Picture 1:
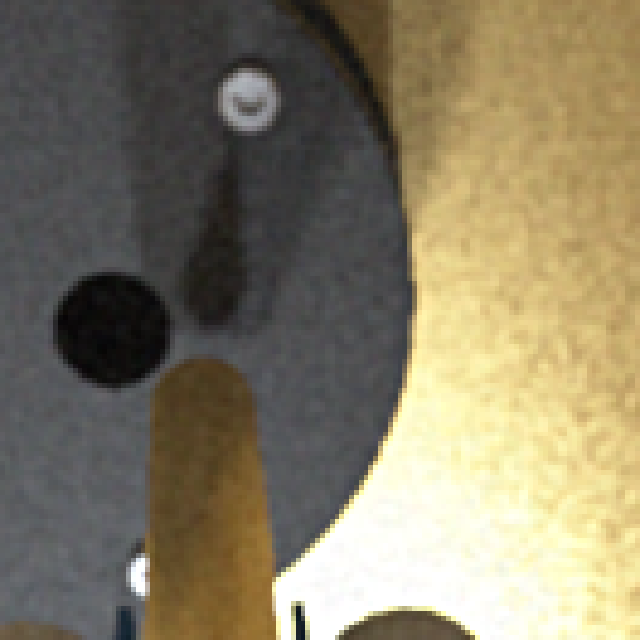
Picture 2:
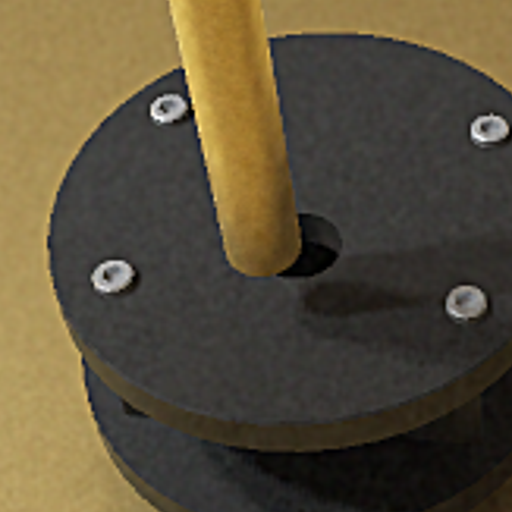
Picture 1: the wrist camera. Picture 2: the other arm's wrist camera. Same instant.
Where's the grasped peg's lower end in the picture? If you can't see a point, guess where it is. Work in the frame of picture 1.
(202, 403)

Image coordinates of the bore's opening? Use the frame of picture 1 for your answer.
(112, 330)

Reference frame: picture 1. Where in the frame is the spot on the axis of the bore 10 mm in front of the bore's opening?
(101, 362)

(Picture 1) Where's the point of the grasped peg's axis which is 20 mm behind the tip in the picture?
(206, 482)

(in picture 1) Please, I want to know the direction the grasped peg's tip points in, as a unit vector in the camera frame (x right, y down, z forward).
[-0.03, -0.48, 0.88]

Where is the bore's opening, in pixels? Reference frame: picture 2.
(299, 245)

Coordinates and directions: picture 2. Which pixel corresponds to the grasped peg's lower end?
(264, 250)

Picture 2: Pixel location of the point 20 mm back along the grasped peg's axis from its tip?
(245, 151)

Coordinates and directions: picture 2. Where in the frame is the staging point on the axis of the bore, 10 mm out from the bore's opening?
(292, 196)

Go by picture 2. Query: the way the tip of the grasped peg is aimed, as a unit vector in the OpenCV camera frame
[0.03, 0.65, 0.76]

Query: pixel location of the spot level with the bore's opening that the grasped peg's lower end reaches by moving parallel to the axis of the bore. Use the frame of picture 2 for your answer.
(272, 301)

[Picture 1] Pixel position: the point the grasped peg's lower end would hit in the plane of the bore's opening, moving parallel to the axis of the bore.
(208, 369)

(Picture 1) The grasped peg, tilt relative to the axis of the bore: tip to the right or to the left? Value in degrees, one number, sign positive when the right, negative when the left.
-4

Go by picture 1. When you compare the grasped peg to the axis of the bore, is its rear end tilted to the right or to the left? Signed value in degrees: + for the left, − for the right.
-4

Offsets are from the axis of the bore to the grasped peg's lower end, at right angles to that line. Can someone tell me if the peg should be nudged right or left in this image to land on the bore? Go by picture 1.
It should be nudged left.

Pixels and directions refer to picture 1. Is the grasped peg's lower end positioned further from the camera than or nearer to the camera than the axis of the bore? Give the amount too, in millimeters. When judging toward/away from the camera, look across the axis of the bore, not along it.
Further, 1.1 mm

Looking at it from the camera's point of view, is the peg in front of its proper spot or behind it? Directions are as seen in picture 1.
behind

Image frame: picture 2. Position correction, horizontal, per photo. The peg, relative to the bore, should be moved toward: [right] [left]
Right
